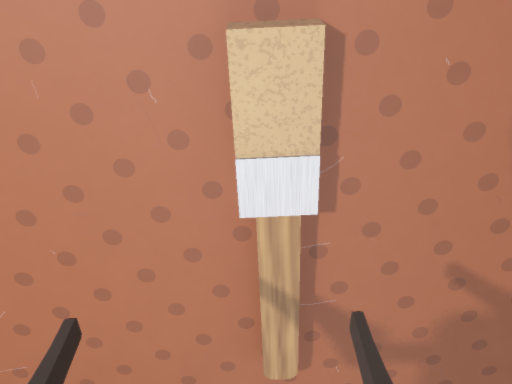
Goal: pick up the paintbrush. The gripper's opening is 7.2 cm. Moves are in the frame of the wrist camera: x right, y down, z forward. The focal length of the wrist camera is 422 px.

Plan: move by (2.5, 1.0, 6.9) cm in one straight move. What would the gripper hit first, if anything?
Nothing

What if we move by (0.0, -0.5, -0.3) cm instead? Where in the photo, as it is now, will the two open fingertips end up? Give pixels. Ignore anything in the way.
(74, 308) and (353, 302)

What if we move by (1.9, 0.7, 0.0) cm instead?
(149, 350) and (420, 343)

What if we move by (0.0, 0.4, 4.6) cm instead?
(130, 297) and (323, 293)

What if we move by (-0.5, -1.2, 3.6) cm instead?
(106, 258) and (312, 253)
